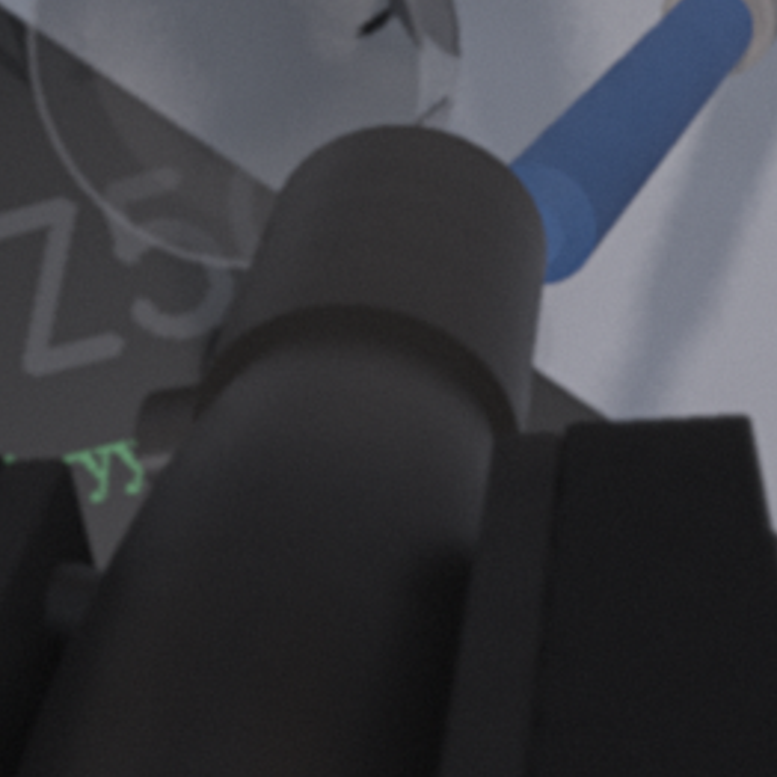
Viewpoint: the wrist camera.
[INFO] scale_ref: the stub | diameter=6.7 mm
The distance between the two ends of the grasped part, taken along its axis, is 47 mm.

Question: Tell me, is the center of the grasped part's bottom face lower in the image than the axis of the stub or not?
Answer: no
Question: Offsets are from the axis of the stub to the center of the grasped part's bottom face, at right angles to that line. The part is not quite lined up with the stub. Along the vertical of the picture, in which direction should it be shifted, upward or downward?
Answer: Downward
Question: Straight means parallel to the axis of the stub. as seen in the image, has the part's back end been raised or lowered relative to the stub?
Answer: it's been lowered.
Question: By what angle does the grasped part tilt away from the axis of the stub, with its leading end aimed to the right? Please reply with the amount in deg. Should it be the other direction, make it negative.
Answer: -10.7
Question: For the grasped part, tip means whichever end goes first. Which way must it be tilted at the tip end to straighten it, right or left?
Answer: right
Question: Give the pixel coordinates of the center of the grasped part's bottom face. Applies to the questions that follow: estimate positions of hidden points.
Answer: (409, 243)
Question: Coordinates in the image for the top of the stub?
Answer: (528, 233)
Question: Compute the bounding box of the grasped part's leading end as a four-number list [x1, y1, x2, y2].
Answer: [270, 122, 546, 358]
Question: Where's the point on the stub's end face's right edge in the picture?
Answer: (563, 236)
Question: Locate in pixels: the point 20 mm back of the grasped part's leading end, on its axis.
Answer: (334, 525)
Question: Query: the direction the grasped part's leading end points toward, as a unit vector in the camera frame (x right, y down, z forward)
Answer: [0.03, -0.40, 0.92]
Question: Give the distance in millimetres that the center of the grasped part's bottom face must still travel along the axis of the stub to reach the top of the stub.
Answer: 9.6 mm
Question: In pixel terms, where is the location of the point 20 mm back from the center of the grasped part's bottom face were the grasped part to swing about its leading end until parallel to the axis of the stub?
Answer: (229, 411)
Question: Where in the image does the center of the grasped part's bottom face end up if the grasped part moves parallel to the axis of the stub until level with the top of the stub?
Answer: (470, 186)
